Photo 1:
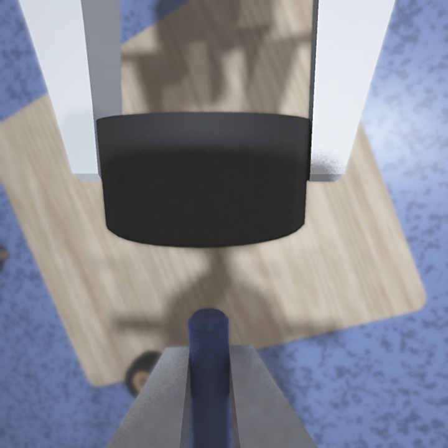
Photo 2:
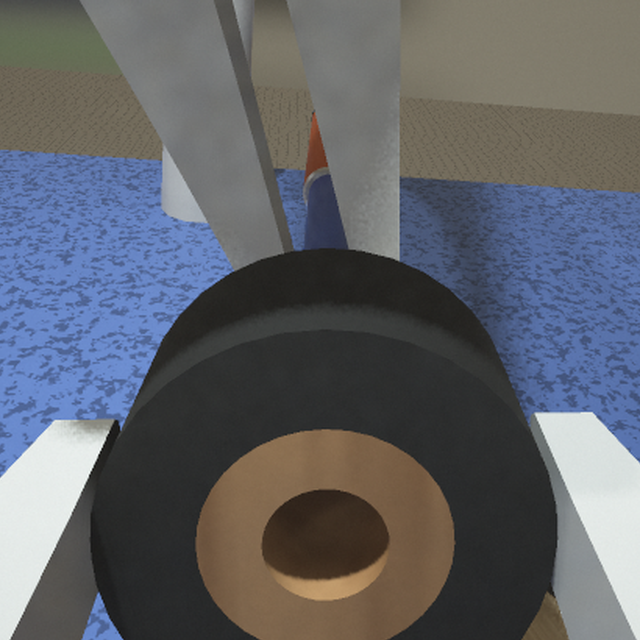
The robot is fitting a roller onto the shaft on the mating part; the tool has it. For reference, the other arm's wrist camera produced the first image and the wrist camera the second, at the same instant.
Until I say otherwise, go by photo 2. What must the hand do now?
It's lined up and straight, so push it straight on.
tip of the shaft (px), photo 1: [208, 315]
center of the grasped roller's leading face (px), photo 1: [207, 221]
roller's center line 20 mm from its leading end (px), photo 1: [205, 125]
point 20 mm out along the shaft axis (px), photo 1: [206, 232]
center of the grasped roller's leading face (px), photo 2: [327, 418]
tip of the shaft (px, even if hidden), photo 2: [329, 328]
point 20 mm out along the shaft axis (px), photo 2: [328, 404]
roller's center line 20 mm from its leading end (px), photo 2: [325, 542]
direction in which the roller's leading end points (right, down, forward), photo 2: [-0.03, -0.21, 0.98]
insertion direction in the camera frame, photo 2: [-0.03, -0.22, 0.98]
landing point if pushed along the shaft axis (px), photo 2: [328, 330]
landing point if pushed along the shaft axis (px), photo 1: [209, 315]
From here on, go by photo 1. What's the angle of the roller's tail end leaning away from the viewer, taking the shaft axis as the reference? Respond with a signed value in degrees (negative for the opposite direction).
-0.1
